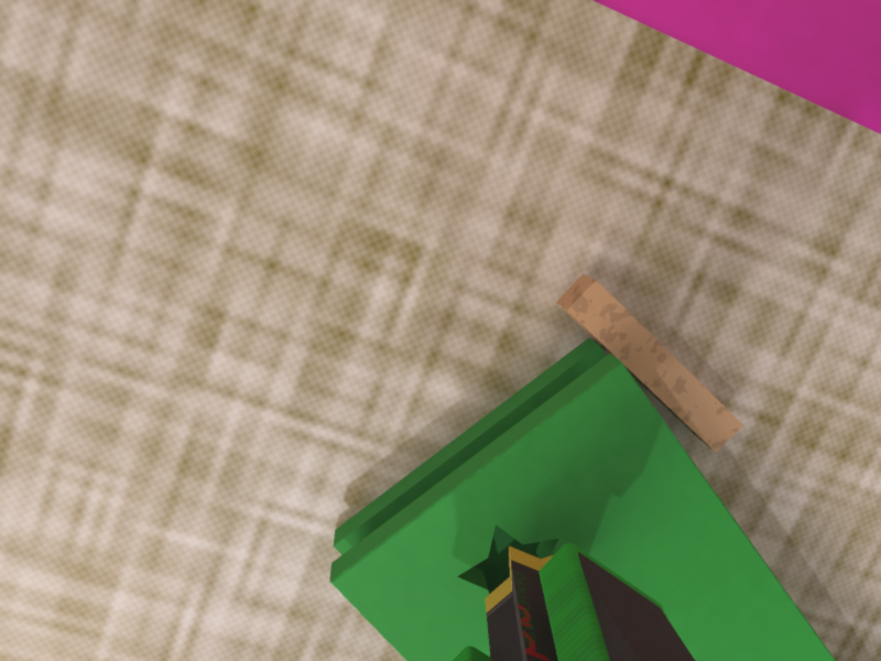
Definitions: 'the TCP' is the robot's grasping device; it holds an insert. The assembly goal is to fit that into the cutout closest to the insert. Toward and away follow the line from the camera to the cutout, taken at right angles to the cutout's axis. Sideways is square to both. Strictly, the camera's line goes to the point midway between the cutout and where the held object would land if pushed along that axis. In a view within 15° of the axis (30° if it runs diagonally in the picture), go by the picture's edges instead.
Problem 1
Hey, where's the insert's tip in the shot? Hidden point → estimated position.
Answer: [537, 581]

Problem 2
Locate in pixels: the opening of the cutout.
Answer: [513, 572]

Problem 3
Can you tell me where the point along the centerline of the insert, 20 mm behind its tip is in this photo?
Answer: [553, 653]

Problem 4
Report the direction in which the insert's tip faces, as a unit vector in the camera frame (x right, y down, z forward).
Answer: [0.00, -0.30, 0.95]

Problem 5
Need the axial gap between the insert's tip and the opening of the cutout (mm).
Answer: 7 mm

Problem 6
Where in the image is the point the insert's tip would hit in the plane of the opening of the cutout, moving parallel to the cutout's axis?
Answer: [530, 563]

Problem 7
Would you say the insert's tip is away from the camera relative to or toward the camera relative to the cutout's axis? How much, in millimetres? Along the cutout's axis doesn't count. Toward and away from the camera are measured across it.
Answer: 0 mm

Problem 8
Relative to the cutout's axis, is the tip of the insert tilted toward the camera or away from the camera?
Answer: toward

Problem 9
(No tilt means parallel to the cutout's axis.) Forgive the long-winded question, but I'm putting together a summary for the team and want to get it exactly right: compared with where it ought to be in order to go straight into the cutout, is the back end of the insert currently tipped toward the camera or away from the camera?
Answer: Away

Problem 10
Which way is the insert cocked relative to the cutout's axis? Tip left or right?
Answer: right

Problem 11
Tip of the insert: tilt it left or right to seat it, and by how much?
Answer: Left by 6.9°

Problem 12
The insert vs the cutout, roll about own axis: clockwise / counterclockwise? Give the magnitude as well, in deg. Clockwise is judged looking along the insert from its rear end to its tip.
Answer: counterclockwise, 15.4°

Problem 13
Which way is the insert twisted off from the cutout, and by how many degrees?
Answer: Counterclockwise, 15.4°

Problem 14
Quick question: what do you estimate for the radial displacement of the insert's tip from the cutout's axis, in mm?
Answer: 4 mm
